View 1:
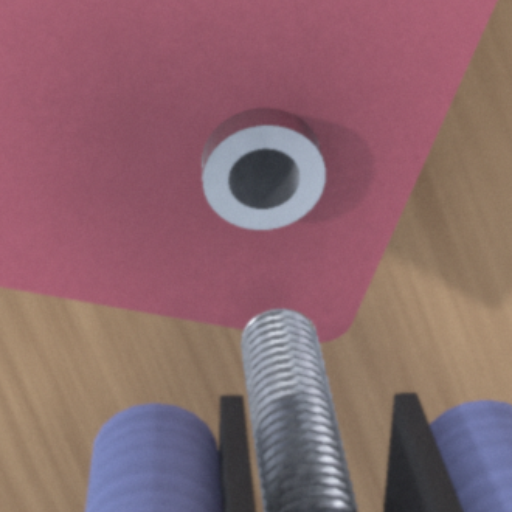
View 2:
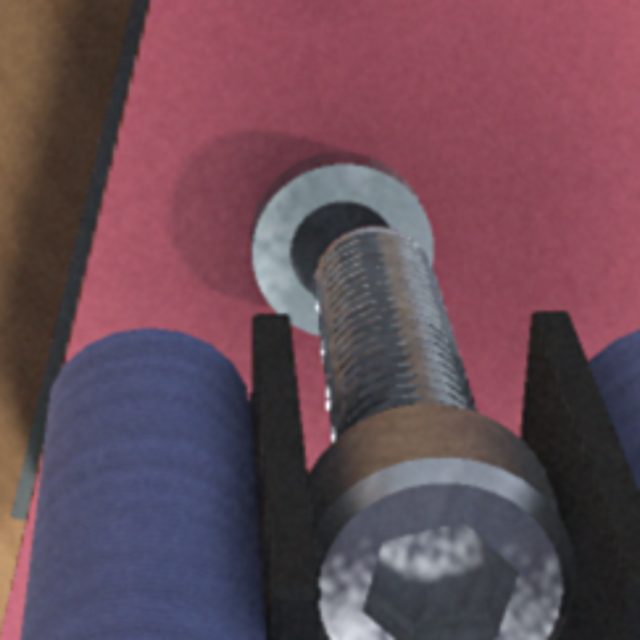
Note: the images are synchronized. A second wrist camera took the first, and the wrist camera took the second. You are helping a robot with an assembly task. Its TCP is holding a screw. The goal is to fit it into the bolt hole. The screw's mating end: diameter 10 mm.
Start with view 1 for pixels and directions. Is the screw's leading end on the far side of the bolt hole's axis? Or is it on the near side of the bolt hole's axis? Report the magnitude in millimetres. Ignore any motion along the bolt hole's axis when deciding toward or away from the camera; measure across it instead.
Far side, 6.1 mm

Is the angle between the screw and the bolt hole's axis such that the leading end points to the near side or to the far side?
Far side

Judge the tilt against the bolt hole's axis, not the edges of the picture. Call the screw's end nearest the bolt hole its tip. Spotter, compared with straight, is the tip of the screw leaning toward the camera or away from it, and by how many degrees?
Away from the camera, 4°

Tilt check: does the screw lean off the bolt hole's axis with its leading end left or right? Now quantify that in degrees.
Left, 2°
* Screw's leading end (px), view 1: (278, 337)
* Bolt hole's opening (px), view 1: (264, 179)
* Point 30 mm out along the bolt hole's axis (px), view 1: (282, 309)
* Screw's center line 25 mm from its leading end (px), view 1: (303, 475)
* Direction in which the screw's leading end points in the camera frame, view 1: [-0.05, -0.56, 0.83]
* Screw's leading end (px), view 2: (373, 280)
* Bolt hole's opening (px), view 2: (343, 252)
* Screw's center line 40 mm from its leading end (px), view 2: (427, 530)
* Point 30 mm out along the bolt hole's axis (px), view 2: (373, 359)
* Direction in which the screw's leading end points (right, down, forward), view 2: [0.01, -0.28, 0.96]
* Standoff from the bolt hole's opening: 28.1 mm
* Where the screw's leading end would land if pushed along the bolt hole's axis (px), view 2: (344, 192)
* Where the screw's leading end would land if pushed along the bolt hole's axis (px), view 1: (261, 214)
